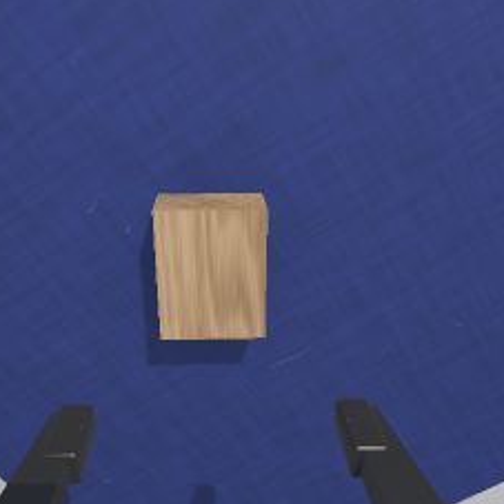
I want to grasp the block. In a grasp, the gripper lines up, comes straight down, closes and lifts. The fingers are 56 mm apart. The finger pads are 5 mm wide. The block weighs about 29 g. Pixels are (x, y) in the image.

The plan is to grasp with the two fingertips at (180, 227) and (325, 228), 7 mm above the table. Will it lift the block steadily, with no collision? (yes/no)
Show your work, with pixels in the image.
Way in: a finger hits the block at (176, 233).
Answer: no
